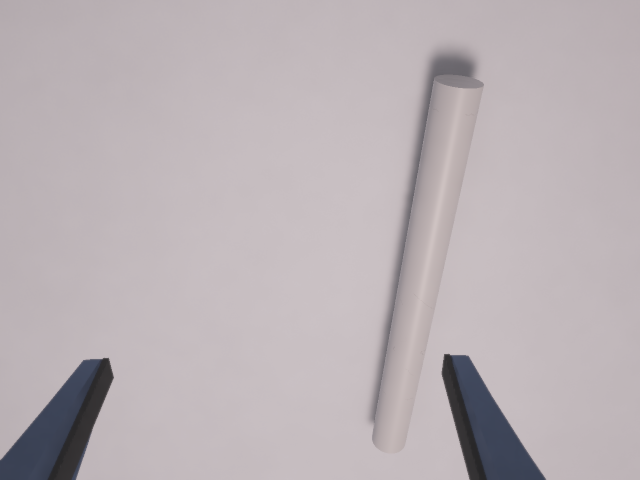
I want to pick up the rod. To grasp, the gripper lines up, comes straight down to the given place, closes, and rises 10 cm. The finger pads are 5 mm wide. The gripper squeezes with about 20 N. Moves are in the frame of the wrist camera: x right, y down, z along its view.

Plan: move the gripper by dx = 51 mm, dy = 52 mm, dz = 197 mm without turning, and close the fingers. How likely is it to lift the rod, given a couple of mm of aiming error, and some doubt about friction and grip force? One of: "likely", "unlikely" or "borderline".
likely
